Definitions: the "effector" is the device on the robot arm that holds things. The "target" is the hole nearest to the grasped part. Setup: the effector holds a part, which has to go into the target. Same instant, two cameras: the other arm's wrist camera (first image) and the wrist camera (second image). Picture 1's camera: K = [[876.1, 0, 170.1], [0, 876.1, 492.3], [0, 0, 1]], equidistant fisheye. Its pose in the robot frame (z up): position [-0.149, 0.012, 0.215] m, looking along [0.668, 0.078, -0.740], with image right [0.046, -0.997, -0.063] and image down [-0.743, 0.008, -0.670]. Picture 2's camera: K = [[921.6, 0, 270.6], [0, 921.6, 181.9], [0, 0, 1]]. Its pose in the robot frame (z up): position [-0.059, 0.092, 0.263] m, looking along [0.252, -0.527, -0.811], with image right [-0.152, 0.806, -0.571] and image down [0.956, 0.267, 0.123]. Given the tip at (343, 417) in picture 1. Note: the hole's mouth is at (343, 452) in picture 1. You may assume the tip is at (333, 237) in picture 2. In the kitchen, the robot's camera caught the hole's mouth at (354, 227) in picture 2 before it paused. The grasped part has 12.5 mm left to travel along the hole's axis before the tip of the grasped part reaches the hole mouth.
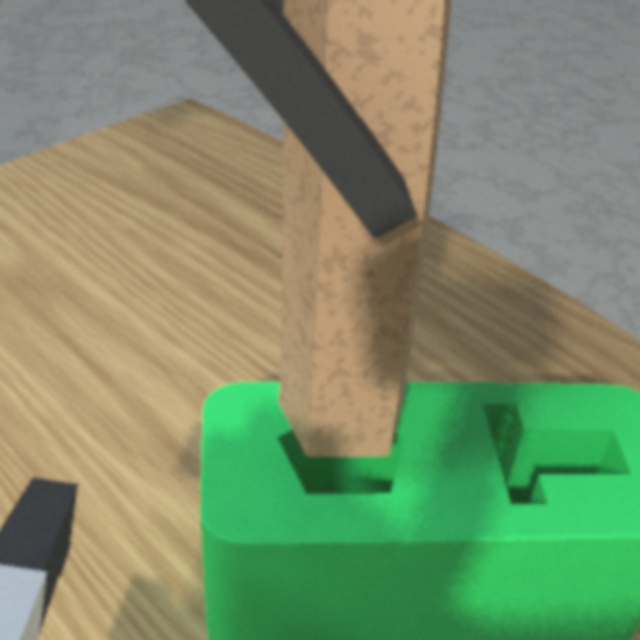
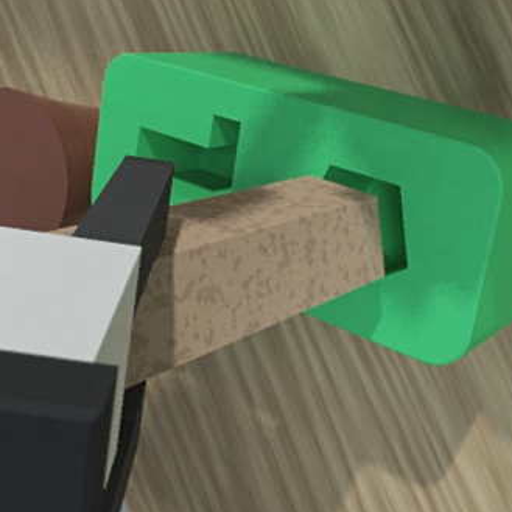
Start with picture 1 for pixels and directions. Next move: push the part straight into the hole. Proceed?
No. Shift the part 1.0 mm to the right. Then slide it straight in.
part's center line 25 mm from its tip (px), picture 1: (350, 337)
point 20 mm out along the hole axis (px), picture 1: (349, 394)
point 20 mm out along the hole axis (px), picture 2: (314, 241)
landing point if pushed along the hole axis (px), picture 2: (357, 228)
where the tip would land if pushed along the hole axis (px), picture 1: (339, 452)
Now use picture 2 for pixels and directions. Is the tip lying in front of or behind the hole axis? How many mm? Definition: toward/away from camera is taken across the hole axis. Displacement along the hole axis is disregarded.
0.9 mm in front
